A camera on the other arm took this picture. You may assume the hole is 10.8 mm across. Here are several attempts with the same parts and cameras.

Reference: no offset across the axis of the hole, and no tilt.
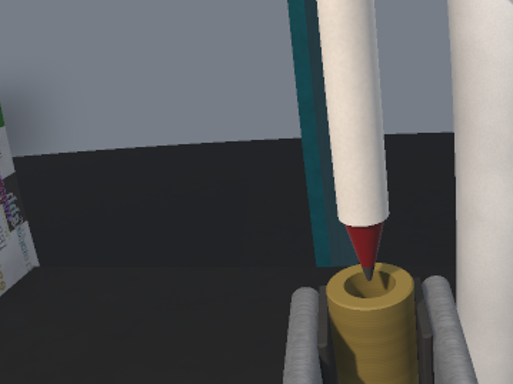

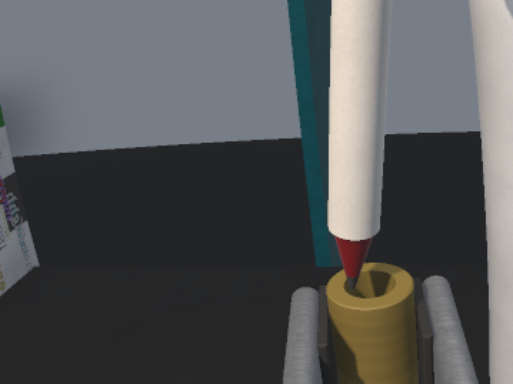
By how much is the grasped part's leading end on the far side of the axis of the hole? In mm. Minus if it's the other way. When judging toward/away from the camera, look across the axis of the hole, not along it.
-1.3

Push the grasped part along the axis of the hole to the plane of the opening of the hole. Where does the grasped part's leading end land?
(352, 288)

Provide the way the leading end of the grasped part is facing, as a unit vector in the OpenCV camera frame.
[-0.05, 0.85, 0.52]

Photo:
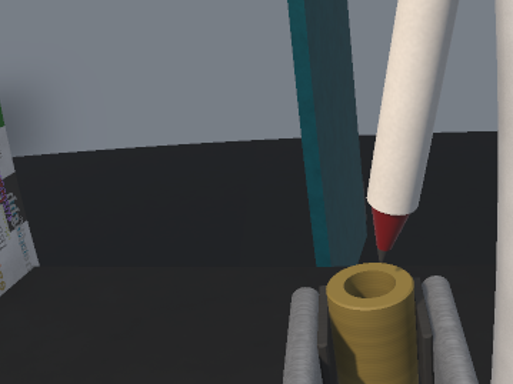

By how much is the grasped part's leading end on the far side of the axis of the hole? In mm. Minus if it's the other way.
+0.8

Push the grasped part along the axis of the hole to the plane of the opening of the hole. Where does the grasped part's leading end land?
(383, 280)

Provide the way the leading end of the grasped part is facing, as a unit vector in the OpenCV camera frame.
[-0.14, 0.81, 0.57]

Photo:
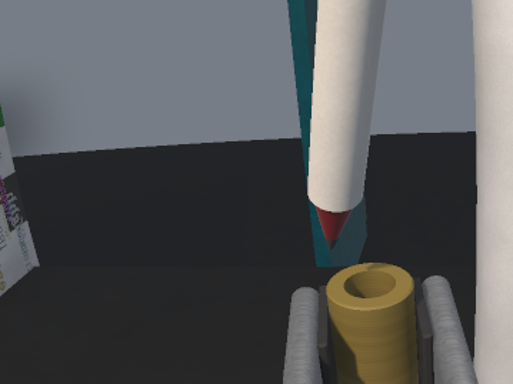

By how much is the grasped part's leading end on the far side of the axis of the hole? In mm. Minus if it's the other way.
-2.3

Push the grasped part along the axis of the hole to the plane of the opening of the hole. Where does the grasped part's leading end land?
(336, 293)

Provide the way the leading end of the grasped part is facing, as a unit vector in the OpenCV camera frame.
[-0.11, 0.69, 0.71]

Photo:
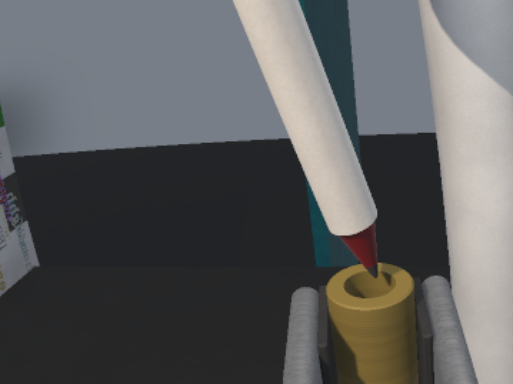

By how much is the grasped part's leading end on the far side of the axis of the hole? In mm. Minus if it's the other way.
-0.1

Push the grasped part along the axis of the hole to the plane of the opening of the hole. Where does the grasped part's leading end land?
(376, 283)

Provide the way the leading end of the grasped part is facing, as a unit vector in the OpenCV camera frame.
[0.29, 0.78, 0.55]

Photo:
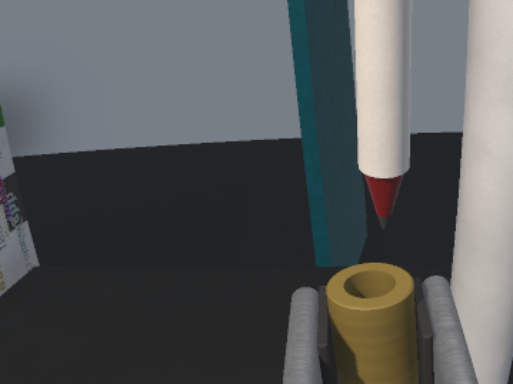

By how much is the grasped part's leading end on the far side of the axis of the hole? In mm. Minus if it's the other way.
+5.3

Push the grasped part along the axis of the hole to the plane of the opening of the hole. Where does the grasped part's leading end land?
(387, 269)

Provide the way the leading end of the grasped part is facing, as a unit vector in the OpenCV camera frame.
[0.00, 0.82, 0.57]

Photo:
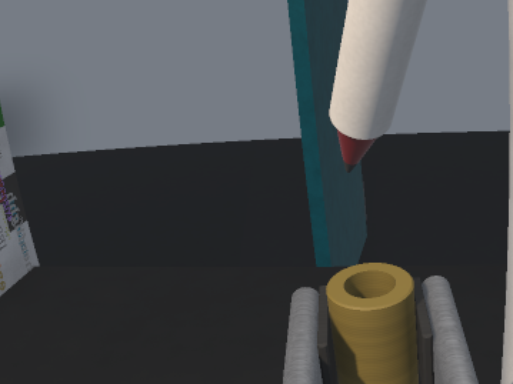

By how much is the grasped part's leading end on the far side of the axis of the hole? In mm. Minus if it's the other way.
-10.2

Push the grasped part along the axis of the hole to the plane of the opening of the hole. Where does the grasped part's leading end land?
(362, 312)

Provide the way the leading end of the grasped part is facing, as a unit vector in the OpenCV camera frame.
[-0.17, 0.52, 0.84]

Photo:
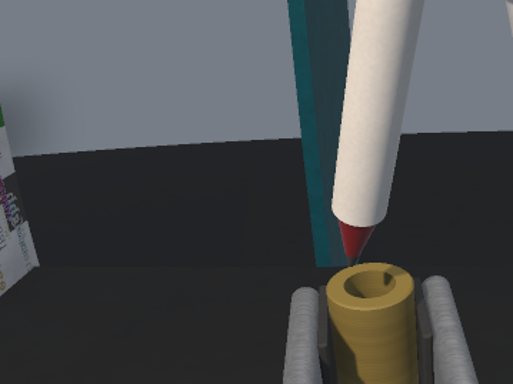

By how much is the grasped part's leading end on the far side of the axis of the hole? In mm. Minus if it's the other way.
-4.2

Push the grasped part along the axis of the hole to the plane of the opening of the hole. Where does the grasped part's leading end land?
(354, 296)

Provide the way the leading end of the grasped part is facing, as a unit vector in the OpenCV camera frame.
[-0.13, 0.74, 0.66]
